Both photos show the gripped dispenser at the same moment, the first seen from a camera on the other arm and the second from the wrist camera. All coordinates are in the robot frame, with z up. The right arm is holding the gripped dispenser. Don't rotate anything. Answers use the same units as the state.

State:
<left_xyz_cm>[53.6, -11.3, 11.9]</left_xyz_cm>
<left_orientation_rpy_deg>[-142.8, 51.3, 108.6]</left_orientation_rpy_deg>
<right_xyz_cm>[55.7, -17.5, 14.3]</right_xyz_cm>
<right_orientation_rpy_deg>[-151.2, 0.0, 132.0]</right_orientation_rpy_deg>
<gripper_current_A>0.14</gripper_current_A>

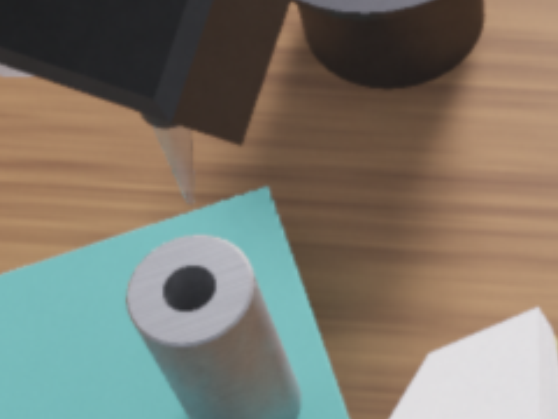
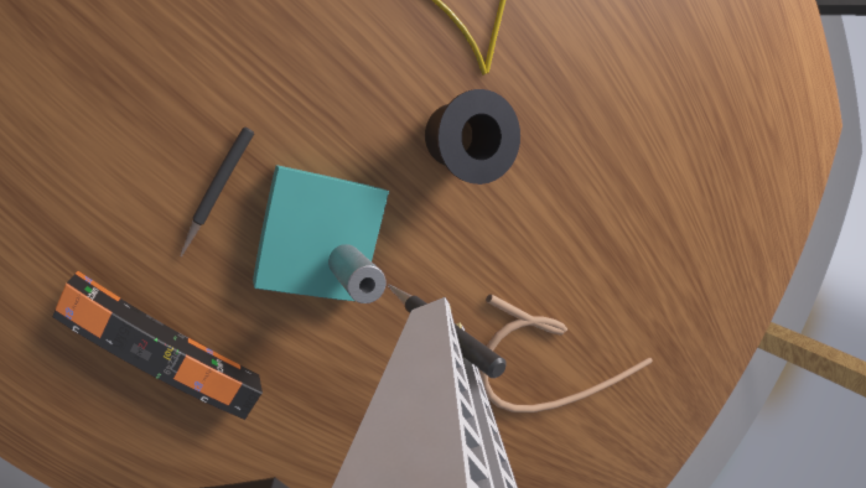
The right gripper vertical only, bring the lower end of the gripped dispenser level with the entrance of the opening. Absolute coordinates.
[55.7, -17.5, 13.1]
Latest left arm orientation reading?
[-142.8, 51.3, 108.6]
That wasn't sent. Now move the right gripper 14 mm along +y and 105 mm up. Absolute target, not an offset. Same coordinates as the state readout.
[55.7, -16.1, 24.8]
